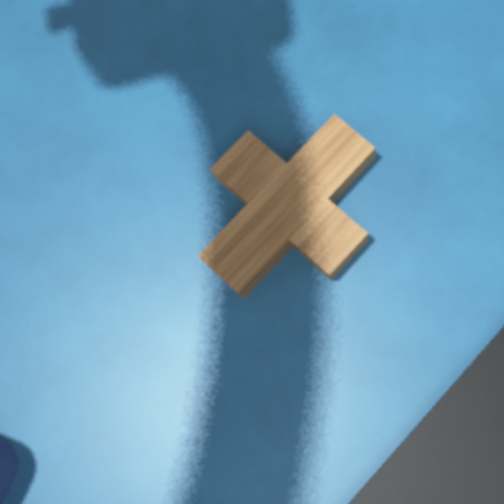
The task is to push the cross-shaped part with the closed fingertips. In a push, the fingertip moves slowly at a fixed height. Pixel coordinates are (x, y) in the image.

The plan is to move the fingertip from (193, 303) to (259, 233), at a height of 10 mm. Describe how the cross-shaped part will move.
It slides along with almost no turn.
